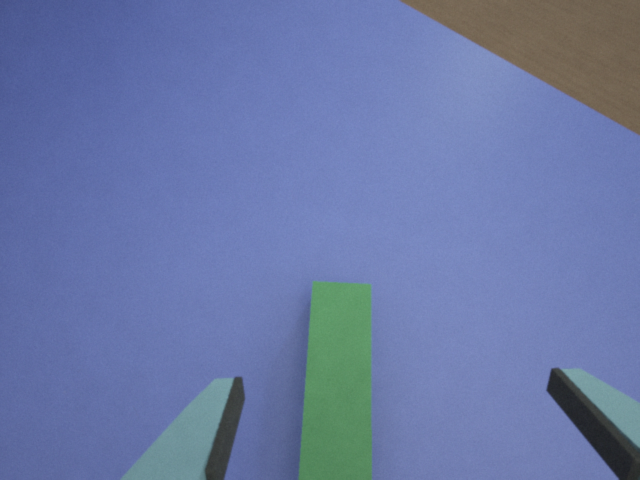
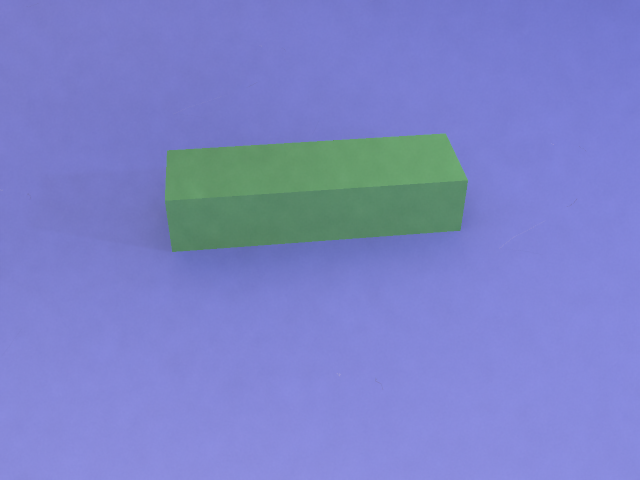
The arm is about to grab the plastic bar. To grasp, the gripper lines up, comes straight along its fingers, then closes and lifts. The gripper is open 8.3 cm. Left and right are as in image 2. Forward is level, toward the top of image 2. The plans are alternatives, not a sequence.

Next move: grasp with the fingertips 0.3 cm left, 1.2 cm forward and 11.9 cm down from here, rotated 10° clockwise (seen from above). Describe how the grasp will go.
It's held firmly, and lifts cleanly.

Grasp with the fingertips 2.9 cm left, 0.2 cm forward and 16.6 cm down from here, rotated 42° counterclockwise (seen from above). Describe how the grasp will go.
A finger hits the table on the way in.

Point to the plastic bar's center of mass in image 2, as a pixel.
(313, 190)

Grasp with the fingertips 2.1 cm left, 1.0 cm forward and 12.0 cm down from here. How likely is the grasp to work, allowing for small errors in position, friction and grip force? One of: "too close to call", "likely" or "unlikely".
likely

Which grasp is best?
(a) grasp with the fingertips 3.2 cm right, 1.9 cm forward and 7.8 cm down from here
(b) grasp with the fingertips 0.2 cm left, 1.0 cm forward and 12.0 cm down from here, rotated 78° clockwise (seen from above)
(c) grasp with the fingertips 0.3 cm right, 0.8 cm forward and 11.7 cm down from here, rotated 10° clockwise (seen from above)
(c)

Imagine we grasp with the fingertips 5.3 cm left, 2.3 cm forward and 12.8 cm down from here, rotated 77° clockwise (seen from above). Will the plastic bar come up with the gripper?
No

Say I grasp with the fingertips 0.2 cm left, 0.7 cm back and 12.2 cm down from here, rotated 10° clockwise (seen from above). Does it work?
Yes.

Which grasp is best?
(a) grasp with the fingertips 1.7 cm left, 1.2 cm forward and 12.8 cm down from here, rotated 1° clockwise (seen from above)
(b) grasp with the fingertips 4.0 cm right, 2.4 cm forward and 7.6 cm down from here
(a)

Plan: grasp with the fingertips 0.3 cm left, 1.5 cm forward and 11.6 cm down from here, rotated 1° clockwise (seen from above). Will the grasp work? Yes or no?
Yes
